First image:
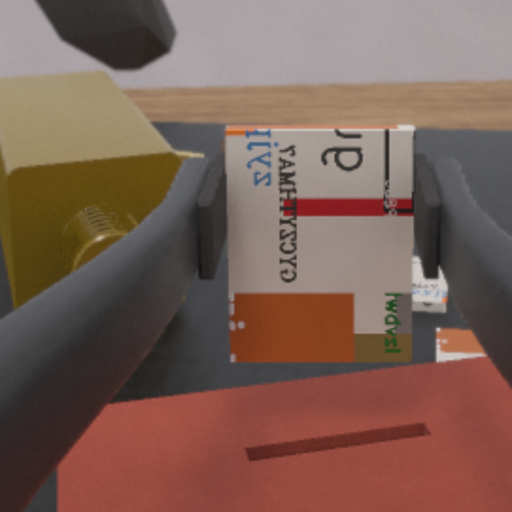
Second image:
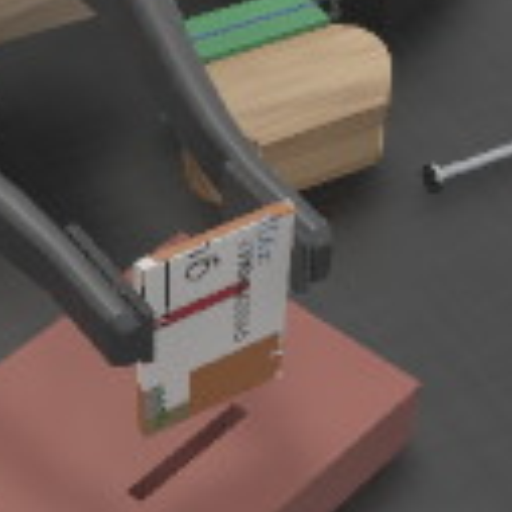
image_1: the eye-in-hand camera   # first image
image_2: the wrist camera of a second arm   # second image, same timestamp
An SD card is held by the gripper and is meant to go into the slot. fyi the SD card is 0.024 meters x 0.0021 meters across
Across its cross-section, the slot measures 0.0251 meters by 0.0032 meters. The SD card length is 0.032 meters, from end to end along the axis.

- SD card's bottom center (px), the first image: (320, 359)
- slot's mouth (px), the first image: (339, 441)
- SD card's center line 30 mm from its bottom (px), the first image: (320, 142)
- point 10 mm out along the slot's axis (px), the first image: (339, 372)
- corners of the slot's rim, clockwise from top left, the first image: (244, 448), (423, 422), (431, 434), (249, 461)
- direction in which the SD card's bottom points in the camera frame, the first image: [0.00, 0.98, 0.21]
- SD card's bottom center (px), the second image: (210, 403)
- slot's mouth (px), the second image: (188, 451)
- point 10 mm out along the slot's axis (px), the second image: (189, 406)
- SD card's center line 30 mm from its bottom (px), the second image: (215, 245)
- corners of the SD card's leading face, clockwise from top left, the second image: (138, 430), (271, 368), (279, 376), (145, 439)
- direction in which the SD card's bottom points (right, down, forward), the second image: [-0.05, 0.56, 0.83]
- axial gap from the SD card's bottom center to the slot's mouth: 10.9 mm
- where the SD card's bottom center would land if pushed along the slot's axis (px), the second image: (208, 452)
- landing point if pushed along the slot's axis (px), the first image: (321, 433)
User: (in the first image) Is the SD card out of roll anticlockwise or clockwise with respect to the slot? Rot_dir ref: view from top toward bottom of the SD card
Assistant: clockwise
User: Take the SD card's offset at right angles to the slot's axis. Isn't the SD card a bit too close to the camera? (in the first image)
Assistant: No
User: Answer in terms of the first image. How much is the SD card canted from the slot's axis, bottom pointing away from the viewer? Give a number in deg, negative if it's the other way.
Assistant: 0
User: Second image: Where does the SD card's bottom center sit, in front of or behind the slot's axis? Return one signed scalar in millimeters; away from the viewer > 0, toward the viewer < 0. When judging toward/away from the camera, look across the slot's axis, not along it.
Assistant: -0.1
